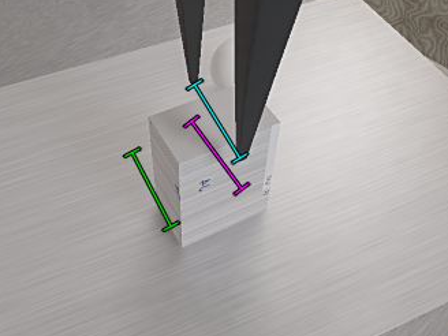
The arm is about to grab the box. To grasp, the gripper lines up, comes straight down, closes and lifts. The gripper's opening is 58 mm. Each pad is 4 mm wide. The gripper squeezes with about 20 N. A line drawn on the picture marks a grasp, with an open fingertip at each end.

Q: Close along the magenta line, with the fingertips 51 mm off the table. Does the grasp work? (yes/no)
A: yes
